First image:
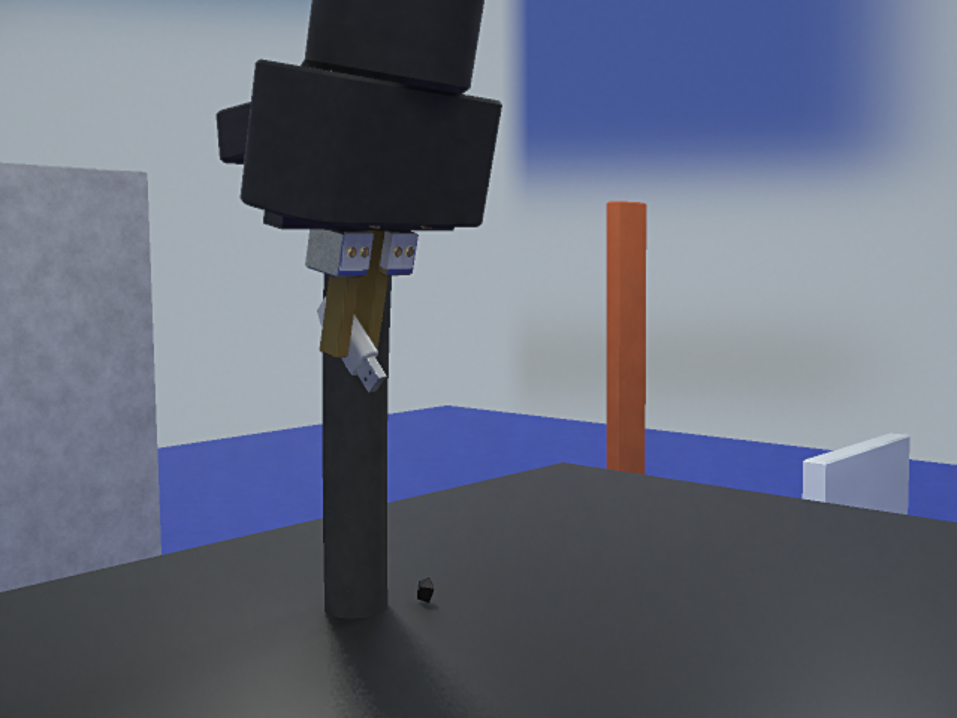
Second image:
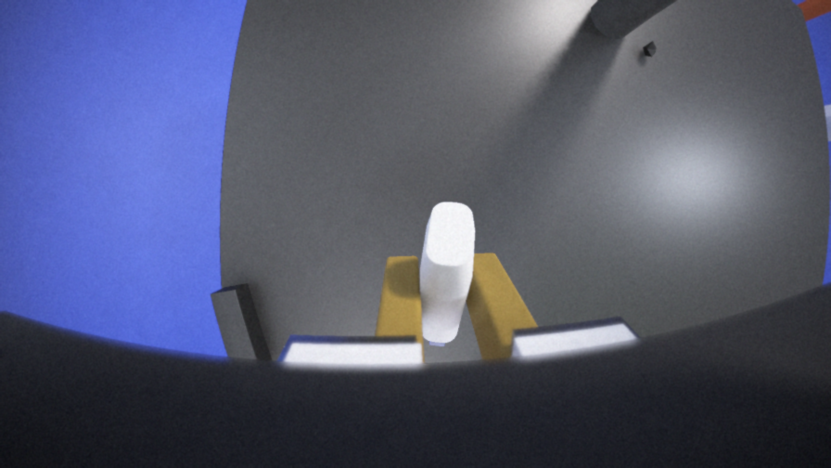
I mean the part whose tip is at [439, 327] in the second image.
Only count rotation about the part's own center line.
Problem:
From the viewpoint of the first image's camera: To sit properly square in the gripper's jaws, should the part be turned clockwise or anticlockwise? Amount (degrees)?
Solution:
10° clockwise

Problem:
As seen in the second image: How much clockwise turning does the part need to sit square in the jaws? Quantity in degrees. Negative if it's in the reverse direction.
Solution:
-10

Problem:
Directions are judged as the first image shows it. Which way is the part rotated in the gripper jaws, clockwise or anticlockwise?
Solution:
Anticlockwise

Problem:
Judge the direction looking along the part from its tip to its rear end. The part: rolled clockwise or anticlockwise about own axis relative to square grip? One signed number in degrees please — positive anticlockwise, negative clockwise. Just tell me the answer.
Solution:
10
